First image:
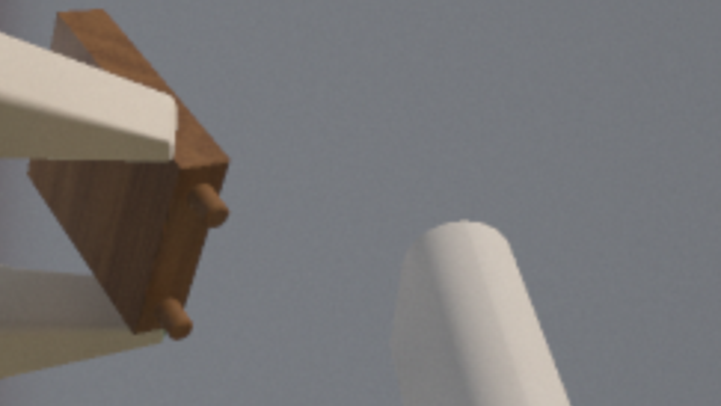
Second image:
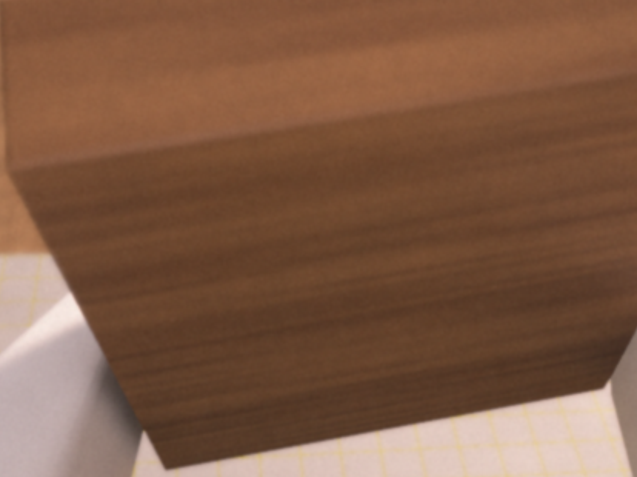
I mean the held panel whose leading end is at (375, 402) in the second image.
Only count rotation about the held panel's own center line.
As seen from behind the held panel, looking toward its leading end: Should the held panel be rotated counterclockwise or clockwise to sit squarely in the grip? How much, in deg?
Clockwise, 11 degrees
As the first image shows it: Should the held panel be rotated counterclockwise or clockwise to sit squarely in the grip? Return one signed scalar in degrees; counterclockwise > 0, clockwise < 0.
11
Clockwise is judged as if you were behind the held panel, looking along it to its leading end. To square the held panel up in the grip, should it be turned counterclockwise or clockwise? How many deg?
Clockwise, 11 degrees
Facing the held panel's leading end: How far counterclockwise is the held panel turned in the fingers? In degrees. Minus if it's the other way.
-11
